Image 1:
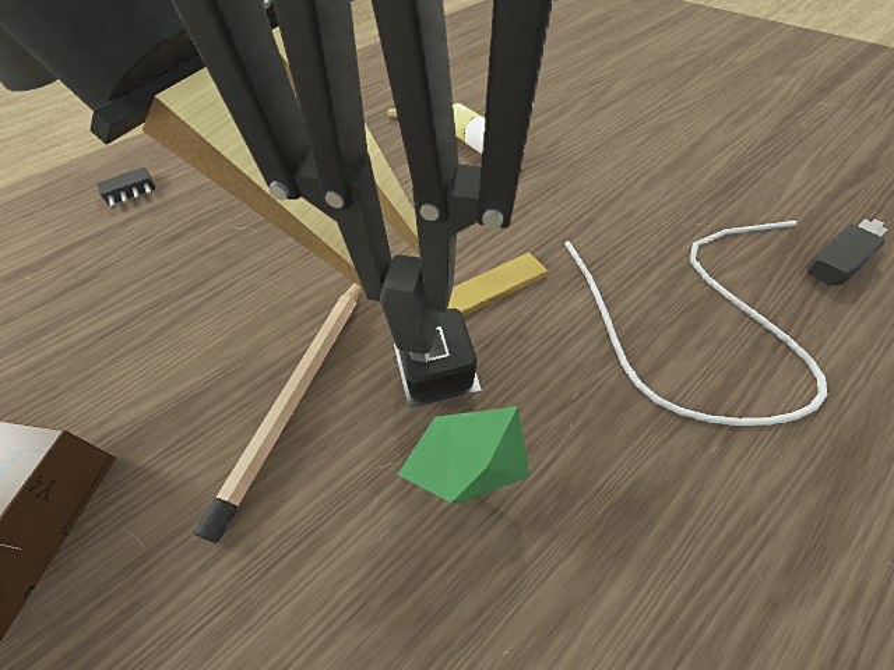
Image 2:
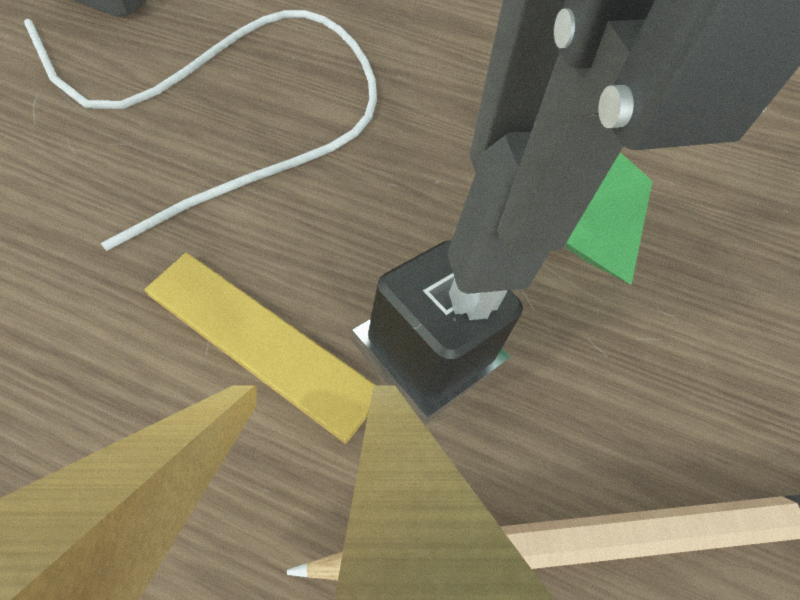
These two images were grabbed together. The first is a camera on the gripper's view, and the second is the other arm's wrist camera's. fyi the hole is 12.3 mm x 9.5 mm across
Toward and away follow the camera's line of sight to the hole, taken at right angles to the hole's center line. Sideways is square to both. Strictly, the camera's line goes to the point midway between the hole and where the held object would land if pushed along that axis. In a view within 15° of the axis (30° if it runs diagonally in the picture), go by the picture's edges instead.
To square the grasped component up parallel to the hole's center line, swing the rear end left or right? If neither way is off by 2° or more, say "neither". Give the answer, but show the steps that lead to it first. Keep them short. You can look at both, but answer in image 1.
Tip at (422, 349)
50 mm back along its center line: (405, 278)
If it were straight, that would be at (413, 282)
The difference has a component of 7.6 px left
At about 3.16 px/mm, that's 7.6 / 3.16 = 2.4 mm
Its rear end leans asin(2.4 / 50) = 3° that way, so its tip points right
Final answer: Right

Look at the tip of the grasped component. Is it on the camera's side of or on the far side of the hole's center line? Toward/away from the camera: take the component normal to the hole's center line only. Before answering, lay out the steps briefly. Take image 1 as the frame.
Image 1: tip at (422, 349), hole at (434, 343)
Image 2: tip at (472, 301), hole at (454, 290)
Let g be the gap along the axis, d the offset away from image 1's camera, and s the offset to the right in image 1
s ≈ -5.4 mm
In image 1 it looks -1.9 mm out along the axis: 0.43 g + 0.9 d + 0.03 s = -1.9
In image 2 it looks -1.0 mm out along the axis: 0.64 g - 0.6 d + 0.49 s = -1.0
Solving: g = 0.5 mm, d = -2.2 mm
Final answer: Camera's side

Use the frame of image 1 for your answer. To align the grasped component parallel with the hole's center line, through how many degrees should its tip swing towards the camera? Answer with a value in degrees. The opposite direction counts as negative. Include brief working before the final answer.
Tip at (422, 349)
50 mm back along its center line: (405, 278)
If it were straight, that would be at (413, 282)
The difference has a component of 5.0 px away from the camera
At about 2.62 px/mm, that's 5.0 / 2.62 = 1.9 mm
Its rear end leans asin(1.9 / 50) = 2° that way, so its tip points towards the camera
Final answer: -2

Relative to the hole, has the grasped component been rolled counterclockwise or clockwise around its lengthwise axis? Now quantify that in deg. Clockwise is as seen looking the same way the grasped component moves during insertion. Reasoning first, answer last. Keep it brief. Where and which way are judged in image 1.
Across its tip, its midline runs from (412, 347) to (432, 350)
Matched to the hole, that would run from (412, 351) to (432, 346)
So it's rolled about 28° clockwise
Final answer: Clockwise, 28°

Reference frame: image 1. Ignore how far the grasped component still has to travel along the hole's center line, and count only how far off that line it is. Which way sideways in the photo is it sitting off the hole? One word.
left
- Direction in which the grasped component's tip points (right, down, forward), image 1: [0.06, 0.48, 0.88]
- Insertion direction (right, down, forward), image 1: [0.01, 0.45, 0.89]
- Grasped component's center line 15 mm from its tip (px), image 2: (488, 268)
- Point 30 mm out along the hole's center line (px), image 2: (484, 211)
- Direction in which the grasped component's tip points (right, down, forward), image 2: [-0.14, 0.54, 0.83]
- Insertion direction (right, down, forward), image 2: [-0.15, 0.59, 0.79]
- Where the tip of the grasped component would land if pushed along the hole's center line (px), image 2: (472, 302)
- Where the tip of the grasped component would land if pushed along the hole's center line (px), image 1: (422, 349)

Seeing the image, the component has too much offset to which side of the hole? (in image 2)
The right

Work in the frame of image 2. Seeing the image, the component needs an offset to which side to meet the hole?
The left
